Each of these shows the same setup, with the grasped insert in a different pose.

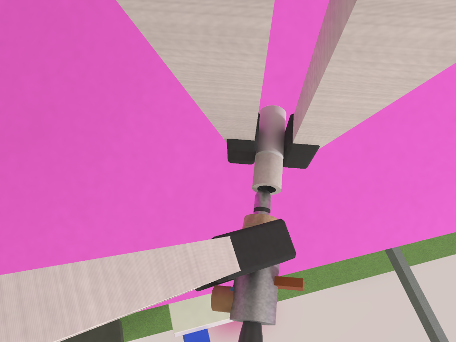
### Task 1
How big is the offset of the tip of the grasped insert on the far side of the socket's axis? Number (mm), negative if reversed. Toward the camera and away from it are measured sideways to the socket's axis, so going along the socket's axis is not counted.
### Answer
1.6

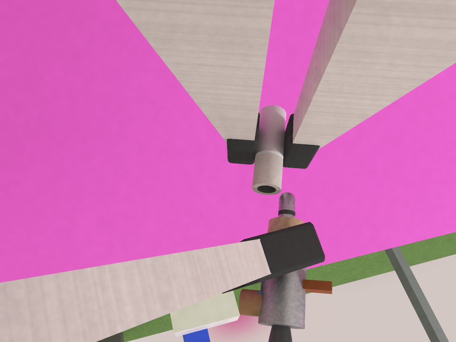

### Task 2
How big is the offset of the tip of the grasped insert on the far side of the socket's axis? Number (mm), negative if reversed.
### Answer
2.0

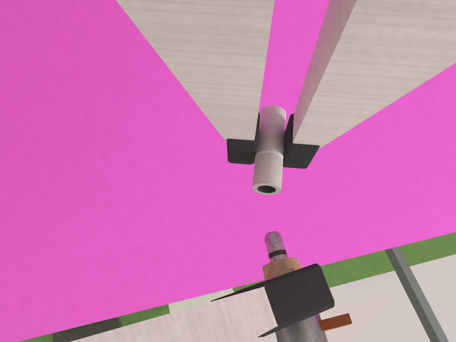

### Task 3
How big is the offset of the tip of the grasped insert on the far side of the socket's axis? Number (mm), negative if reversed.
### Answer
0.2

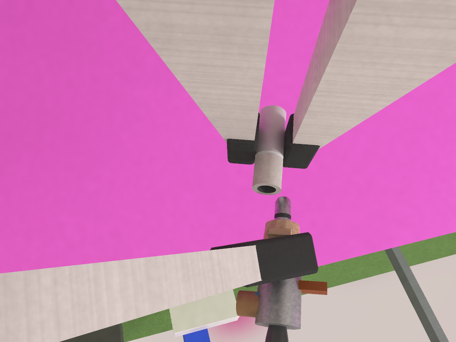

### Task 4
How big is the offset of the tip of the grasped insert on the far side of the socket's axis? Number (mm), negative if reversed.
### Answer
4.9
